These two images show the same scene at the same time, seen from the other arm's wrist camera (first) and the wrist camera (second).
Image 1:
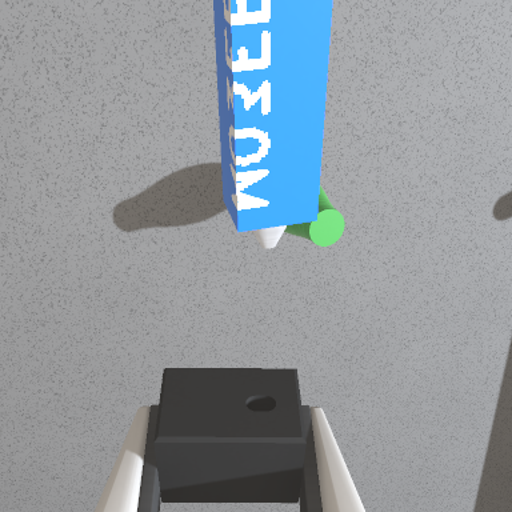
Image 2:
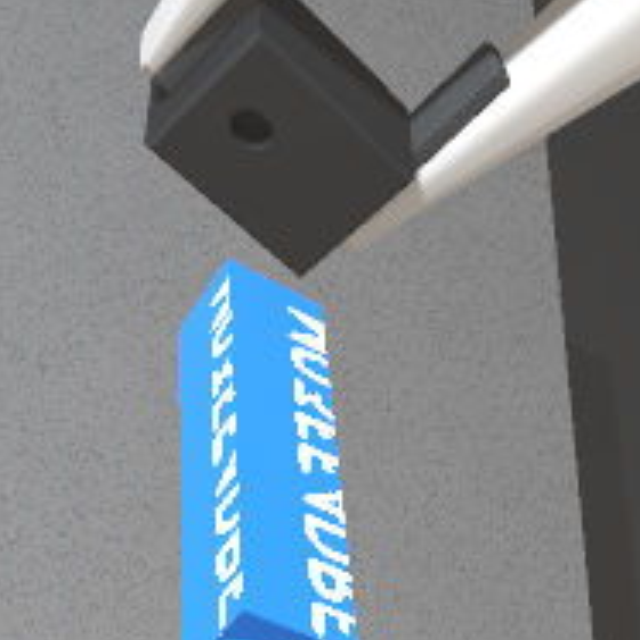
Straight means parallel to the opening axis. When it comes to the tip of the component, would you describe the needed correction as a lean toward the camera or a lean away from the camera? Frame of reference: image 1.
Toward
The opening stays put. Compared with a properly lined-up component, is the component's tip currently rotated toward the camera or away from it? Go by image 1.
The tip is rotated 1.5° away from the camera.
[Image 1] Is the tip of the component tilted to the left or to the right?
The tip is tilted to the right.
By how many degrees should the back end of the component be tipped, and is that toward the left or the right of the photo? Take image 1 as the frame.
2.3°, toward the right.
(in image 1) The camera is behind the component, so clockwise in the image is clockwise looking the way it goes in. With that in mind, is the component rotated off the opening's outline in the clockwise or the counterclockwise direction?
It's rotated off in the counterclockwise direction.
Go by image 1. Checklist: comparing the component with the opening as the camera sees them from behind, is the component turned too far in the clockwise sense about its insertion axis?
No
